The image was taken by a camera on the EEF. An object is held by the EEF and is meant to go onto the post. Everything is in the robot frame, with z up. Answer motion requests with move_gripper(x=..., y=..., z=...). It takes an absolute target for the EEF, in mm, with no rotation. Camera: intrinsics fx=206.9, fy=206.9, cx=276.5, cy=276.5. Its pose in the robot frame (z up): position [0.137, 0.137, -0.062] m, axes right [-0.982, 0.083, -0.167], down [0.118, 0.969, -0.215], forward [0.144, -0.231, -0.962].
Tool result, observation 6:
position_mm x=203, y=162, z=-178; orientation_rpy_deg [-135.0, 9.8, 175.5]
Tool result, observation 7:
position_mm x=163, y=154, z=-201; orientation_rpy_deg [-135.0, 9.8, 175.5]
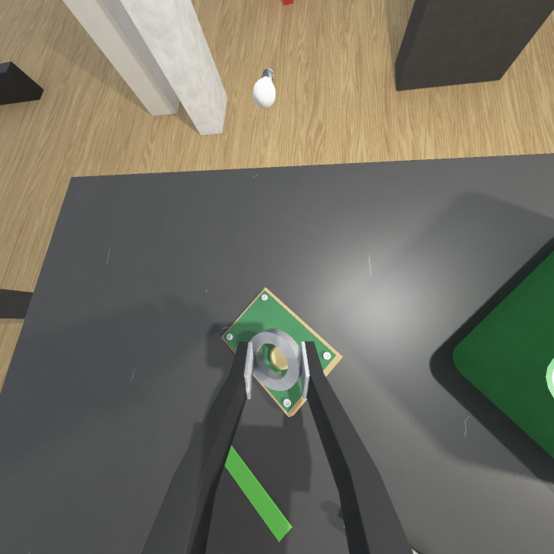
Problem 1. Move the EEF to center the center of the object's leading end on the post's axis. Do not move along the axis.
move_gripper(x=168, y=156, z=-201)
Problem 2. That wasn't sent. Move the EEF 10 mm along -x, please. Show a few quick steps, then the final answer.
Now at x=163, y=154, z=-201
Move by x=-10, y=0, z=0
x: 163 - 10 = 153
y: 154 + 0 = 154
z: -201 + 0 = -201
So: move_gripper(x=153, y=154, z=-201)
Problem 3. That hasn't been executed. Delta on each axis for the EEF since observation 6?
x=-40, y=-8, z=-23
